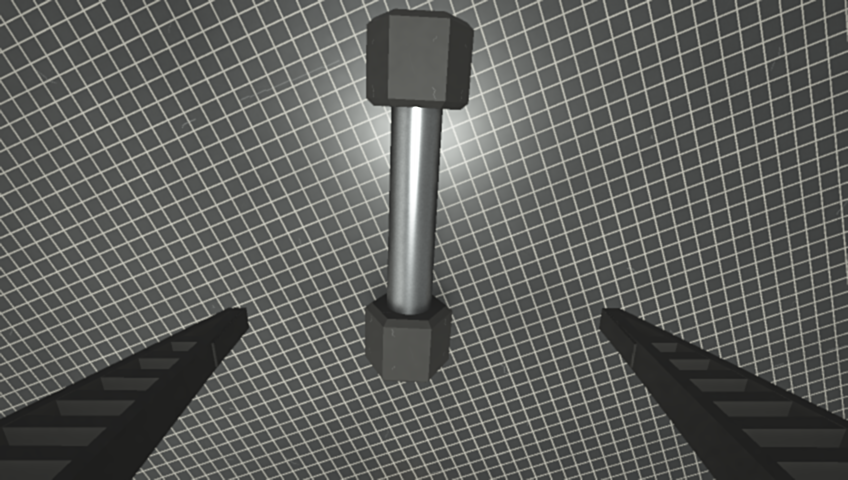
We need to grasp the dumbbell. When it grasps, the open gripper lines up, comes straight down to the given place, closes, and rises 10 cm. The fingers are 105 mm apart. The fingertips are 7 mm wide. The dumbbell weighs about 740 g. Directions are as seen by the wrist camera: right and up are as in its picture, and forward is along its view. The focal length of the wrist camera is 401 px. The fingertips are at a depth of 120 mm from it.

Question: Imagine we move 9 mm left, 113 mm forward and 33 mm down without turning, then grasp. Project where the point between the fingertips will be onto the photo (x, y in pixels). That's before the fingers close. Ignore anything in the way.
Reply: (408, 337)

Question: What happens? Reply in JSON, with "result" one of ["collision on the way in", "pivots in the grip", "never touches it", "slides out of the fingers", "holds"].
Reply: {"result": "pivots in the grip"}
